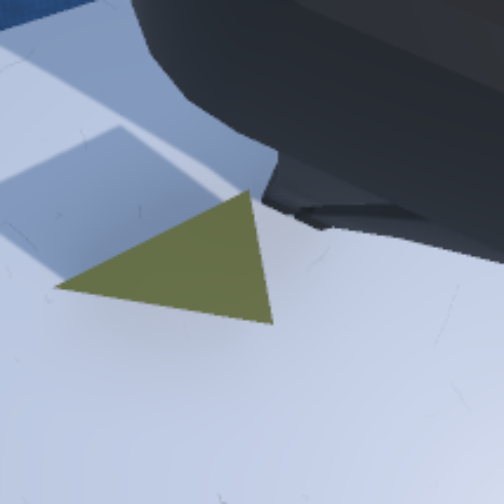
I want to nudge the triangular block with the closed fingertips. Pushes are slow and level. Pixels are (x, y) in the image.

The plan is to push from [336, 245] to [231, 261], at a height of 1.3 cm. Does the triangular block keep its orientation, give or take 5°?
Yes
